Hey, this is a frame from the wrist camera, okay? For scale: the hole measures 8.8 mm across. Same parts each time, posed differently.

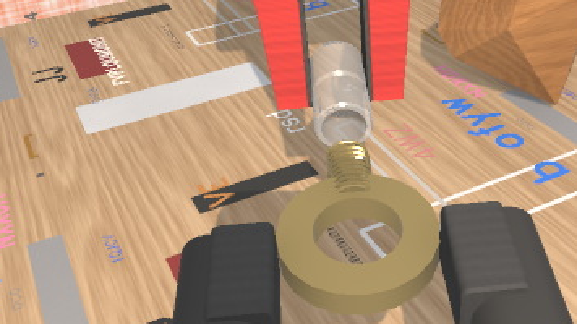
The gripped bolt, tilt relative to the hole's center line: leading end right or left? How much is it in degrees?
0°
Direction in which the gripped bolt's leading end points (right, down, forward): [-0.07, -0.57, 0.82]
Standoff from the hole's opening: 8.1 mm

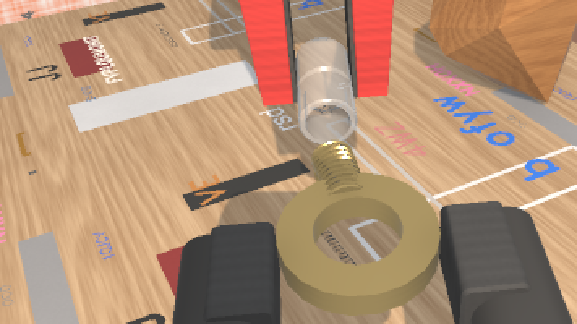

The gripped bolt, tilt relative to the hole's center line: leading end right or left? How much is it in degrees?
Left, 8°
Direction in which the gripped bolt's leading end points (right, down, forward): [-0.21, -0.57, 0.80]
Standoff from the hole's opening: 9.6 mm

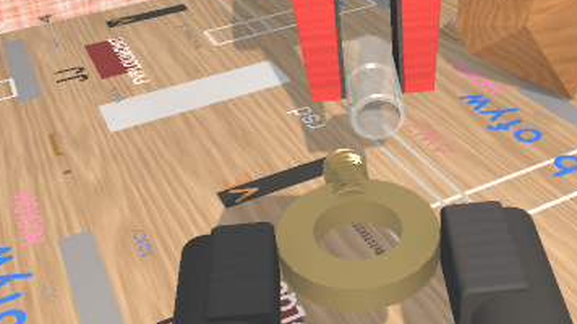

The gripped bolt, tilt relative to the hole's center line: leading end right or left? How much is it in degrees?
Left, 3°
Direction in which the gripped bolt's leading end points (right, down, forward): [-0.11, -0.49, 0.87]
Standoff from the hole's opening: 12.4 mm

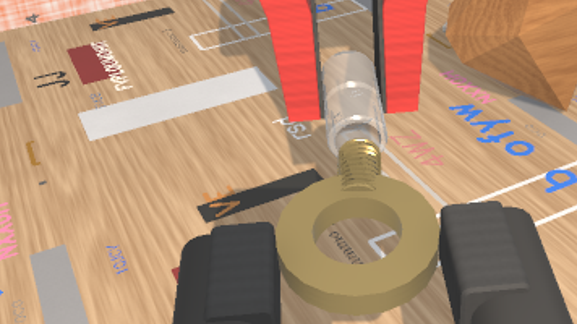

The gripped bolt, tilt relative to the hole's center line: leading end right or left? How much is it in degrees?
Right, 6°
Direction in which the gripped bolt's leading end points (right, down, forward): [0.04, -0.59, 0.81]
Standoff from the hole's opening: 3.3 mm
